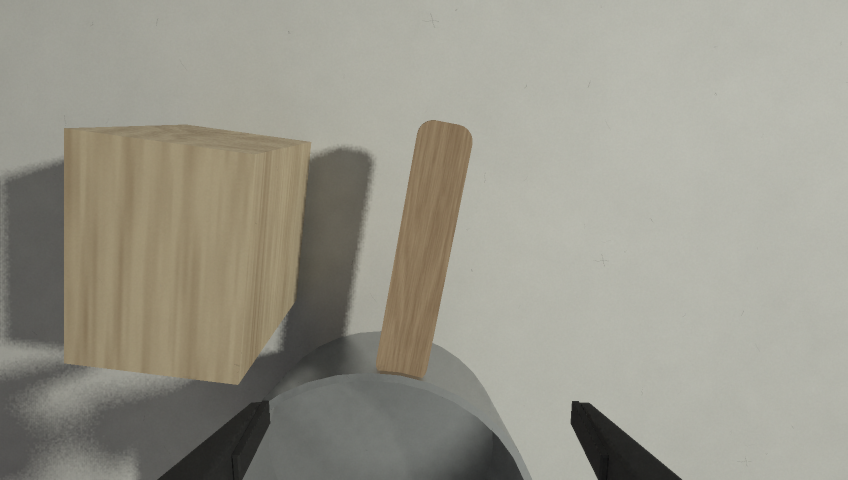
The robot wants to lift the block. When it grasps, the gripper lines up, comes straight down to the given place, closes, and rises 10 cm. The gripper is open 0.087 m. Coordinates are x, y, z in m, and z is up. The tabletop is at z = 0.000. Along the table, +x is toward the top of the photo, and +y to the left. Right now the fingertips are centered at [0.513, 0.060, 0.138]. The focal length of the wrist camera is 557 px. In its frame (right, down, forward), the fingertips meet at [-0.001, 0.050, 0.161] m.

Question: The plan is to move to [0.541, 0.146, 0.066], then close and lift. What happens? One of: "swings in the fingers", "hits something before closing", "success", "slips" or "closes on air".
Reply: success
